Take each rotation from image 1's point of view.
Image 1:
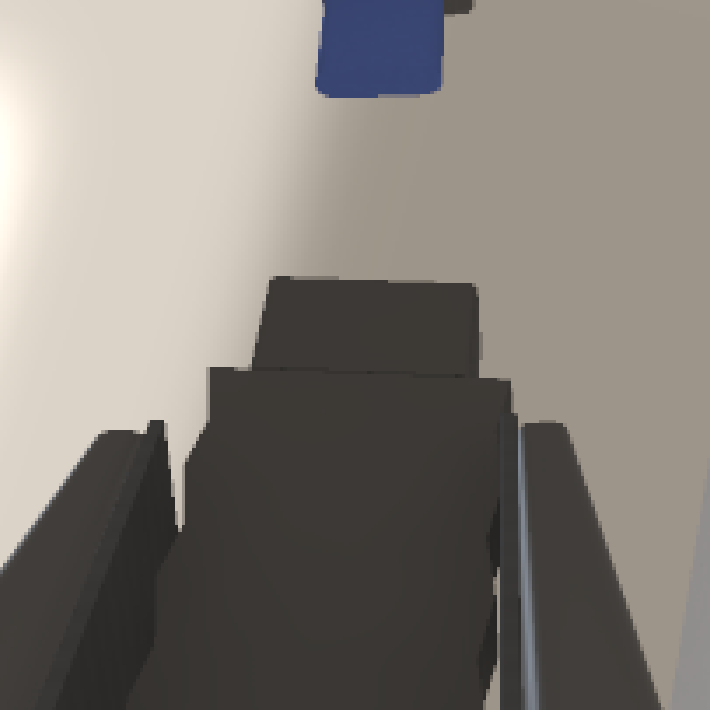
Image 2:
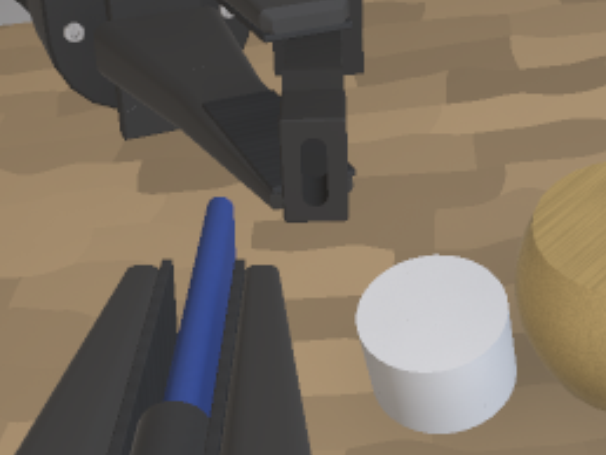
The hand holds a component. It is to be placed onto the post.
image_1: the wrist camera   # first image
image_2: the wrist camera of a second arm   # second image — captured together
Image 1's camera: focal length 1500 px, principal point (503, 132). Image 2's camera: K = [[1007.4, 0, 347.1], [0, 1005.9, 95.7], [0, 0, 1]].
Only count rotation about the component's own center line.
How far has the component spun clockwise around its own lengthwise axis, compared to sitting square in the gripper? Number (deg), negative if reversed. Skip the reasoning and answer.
0
